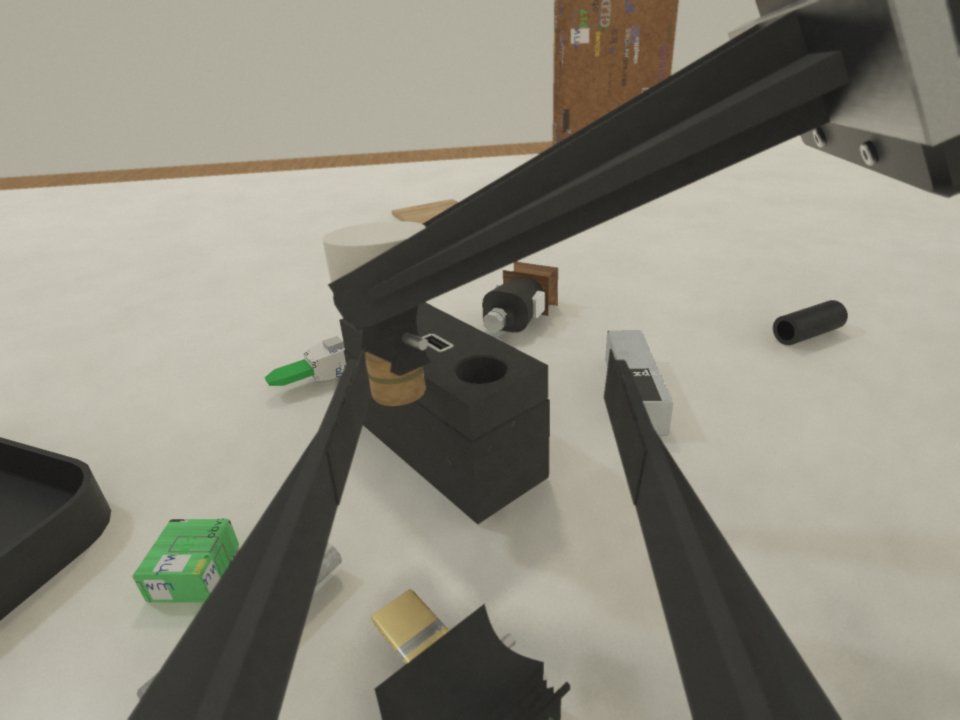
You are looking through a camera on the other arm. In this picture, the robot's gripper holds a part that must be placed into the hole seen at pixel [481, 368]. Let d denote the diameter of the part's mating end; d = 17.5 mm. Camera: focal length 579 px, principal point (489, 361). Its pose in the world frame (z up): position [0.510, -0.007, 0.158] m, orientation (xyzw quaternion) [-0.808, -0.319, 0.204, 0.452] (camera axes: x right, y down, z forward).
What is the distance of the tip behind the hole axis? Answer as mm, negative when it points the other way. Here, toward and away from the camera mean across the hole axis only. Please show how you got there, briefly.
Tip at (399, 393), hole at (481, 368)
Gap along the axis ≈ 0.9 mm
Pushed straight in, it lands at (399, 395)
Its miss has a component of 18.4 px toward the viewer
Scale that way ≈ 1.57 px/mm
Offset = 18.4 / 1.57 = 11.7 mm
Final answer: -11.7

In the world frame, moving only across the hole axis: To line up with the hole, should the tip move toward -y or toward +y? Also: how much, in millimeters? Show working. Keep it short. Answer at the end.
Move to the right ≈ 28.3 mm, along [0.62, 0.78, 0.00]
Move away from the viewer ≈ 11.7 mm, along [-0.78, 0.62, 0.00]
y: 28.3 × 0.78 + 11.7 × 0.62 = 29.3 mm
Final answer: +y, 29.3 mm

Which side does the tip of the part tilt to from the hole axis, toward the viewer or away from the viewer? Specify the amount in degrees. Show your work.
If it were straight, the part would be seen about 57° from end-on
It's seen about 62° from end-on
Its tail end leans 62 - 57 = 5° away from the viewer, so its tip points toward the viewer
Final answer: Toward, 5 degrees

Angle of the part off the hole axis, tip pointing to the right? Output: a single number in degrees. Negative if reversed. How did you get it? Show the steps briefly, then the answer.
Tip at (399, 393)
50 mm back along its center line: (376, 242)
If it were straight, that would be at (377, 246)
The difference has a component of 2.5 px to the left
At about 3.52 px/mm, that's 2.5 / 3.52 = 0.7 mm
Its tail end leans asin(0.7 / 50) = 1° that way, so its tip points to the right
Final answer: 1

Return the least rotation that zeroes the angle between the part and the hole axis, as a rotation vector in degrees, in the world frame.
[3, 5, 0]

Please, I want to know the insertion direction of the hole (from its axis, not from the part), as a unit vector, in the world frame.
[0.00, 0.00, -1.00]

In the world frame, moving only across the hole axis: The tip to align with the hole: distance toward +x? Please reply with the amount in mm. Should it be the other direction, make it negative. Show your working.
Move to the right ≈ 28.3 mm, along [0.62, 0.78, 0.00]
Move away from the viewer ≈ 11.7 mm, along [-0.78, 0.62, 0.00]
x: 28.3 × 0.62 + 11.7 × -0.78 = 8.4 mm
Final answer: 8.4

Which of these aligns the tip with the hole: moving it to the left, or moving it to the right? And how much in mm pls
Right, 28.3 mm

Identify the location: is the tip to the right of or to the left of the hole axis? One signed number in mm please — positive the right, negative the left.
-28.3
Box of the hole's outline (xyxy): [455, 355, 507, 382]
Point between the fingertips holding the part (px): (363, 290)
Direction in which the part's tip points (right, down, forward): [0.07, 0.90, 0.43]
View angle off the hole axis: 59 degrees
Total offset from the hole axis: 30.6 mm
